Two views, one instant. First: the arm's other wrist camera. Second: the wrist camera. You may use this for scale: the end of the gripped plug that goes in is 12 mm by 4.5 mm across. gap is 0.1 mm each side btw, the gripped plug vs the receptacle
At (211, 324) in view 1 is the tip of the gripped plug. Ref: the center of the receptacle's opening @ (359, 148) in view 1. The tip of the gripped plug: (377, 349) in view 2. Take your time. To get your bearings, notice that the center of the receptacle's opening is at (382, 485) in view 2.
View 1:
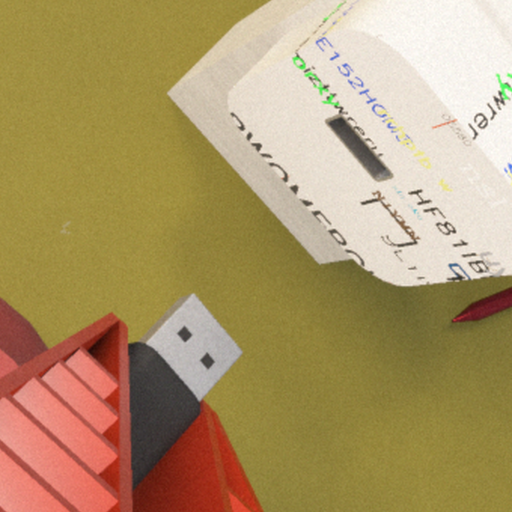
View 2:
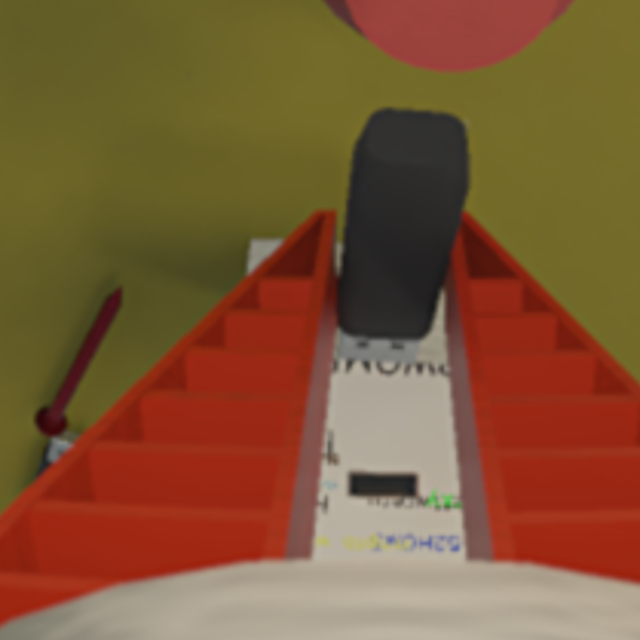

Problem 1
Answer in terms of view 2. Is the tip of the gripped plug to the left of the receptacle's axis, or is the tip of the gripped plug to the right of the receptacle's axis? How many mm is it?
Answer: left, 2.3 mm
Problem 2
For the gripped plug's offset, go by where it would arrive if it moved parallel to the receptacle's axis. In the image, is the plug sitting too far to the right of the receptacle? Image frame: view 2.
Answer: No
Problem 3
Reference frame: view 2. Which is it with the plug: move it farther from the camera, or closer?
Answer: Move it closer to the camera, 2.1 mm.
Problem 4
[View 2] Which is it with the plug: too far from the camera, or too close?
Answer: Too far from the camera, 2.1 mm.
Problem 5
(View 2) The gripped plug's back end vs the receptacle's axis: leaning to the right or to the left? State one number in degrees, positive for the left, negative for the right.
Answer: -4
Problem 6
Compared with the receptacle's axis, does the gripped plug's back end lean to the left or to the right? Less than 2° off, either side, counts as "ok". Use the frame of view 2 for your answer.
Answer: right
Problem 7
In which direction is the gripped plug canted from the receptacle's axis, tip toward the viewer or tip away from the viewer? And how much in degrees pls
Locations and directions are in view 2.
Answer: away, 11°
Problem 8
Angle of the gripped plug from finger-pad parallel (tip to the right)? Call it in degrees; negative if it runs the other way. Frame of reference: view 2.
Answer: -5
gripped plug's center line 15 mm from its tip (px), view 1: (149, 392)
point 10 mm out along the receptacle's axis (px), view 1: (319, 191)
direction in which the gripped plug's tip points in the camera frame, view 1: [0.62, -0.65, 0.45]
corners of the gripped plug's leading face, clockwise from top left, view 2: (339, 334), (415, 339), (415, 365), (338, 360)
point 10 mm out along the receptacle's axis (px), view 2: (384, 455)
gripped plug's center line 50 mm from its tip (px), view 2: (413, 157)
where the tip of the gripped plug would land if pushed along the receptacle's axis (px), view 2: (370, 474)
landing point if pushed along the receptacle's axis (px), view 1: (361, 161)
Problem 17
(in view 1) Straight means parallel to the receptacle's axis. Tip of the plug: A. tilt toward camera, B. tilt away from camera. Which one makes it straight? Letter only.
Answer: A
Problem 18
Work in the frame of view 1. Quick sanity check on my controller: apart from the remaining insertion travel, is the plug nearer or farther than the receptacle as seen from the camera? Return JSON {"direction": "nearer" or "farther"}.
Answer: {"direction": "farther"}
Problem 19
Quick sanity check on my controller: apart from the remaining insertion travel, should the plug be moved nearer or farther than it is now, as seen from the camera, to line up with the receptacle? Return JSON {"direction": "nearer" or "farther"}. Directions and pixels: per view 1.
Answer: {"direction": "nearer"}
